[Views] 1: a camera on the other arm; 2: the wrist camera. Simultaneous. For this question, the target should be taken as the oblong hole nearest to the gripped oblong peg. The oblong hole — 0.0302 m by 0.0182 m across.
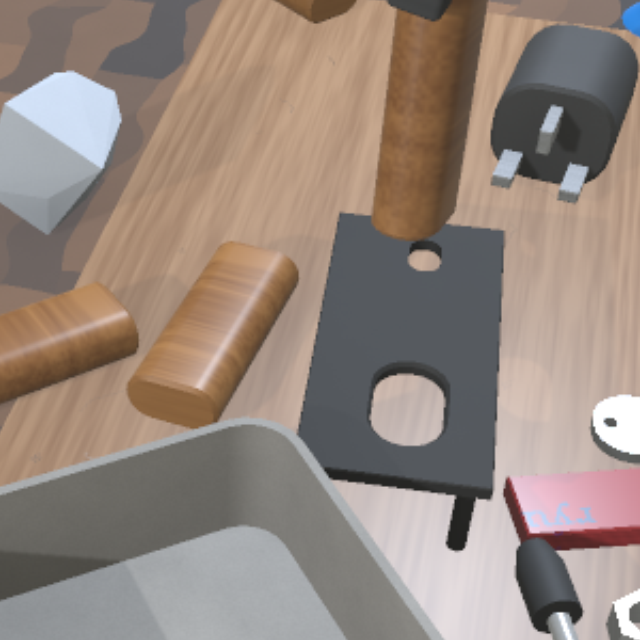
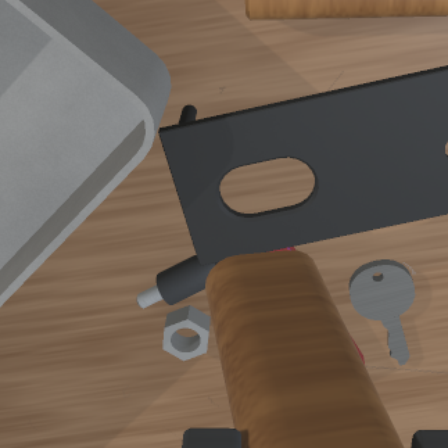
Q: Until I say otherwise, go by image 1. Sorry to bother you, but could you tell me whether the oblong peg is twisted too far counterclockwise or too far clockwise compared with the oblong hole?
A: Clockwise
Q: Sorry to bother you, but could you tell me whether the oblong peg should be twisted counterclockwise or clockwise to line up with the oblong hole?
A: Counterclockwise
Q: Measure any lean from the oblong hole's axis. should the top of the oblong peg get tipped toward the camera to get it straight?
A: yes
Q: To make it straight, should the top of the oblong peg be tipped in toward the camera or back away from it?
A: It should be tipped 11.8 degrees in toward the camera.
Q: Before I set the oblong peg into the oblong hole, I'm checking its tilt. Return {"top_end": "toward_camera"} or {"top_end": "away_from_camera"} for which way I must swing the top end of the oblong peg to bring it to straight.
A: {"top_end": "toward_camera"}
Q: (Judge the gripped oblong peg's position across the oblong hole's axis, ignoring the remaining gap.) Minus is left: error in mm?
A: -5.4 mm
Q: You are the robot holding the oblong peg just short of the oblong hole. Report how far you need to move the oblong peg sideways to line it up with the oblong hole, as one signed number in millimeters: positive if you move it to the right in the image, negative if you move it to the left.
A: +5.4 mm
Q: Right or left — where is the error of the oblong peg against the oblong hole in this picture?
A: Left
